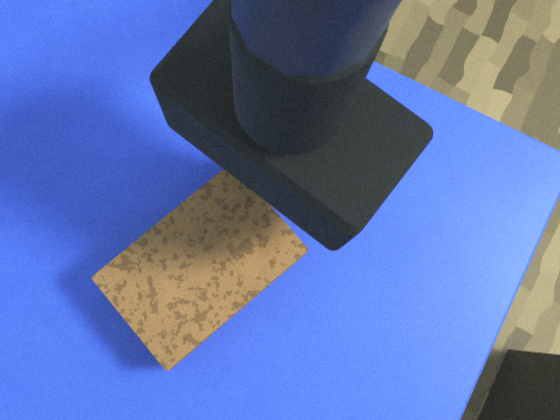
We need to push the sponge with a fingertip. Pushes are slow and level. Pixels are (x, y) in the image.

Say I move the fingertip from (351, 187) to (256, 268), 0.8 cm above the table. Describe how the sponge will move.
It slides, and turns clockwise by about 10° (seen from above).
